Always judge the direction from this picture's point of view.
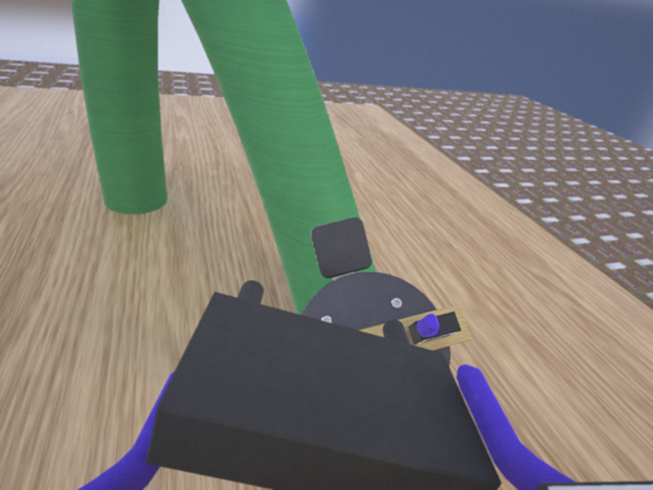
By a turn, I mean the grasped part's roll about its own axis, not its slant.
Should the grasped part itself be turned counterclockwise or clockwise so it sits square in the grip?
Counterclockwise

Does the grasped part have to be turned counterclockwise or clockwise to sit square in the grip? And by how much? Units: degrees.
18 degrees counterclockwise
